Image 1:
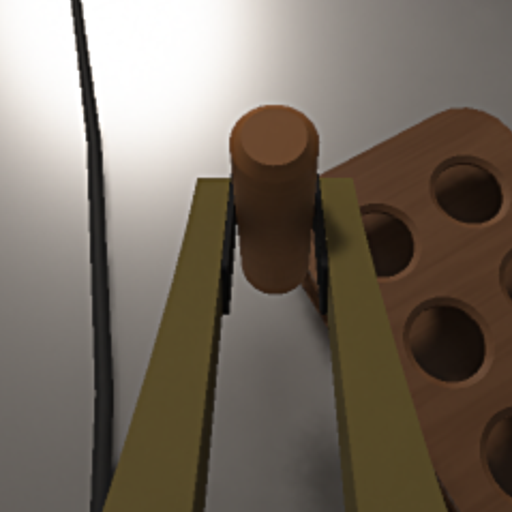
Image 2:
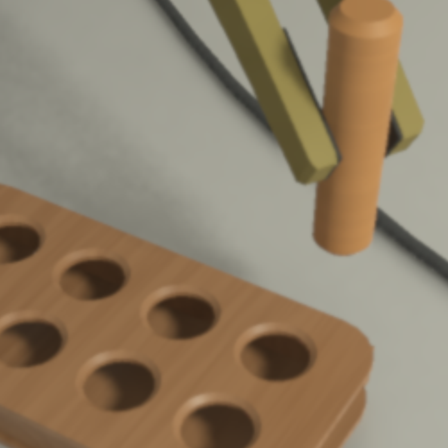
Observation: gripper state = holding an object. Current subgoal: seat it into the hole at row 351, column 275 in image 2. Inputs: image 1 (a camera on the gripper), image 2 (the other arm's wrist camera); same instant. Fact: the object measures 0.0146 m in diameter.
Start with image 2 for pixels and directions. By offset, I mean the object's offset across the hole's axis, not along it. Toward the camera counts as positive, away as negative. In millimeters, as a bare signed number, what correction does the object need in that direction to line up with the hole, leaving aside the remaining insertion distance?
24.0
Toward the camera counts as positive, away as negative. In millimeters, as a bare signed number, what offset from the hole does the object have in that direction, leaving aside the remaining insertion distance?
-24.0
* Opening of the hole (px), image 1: (379, 241)
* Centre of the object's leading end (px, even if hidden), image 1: (275, 265)
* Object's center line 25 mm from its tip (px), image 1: (274, 215)
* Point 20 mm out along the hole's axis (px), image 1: (389, 205)
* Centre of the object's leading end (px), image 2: (341, 241)
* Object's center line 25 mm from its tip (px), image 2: (351, 147)
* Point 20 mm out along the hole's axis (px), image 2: (278, 286)
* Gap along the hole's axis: 14.6 mm
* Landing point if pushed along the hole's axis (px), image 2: (336, 289)
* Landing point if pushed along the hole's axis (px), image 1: (275, 288)
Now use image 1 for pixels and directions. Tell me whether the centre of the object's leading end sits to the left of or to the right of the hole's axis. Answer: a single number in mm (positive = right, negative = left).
-22.7
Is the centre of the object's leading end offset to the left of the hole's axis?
Yes
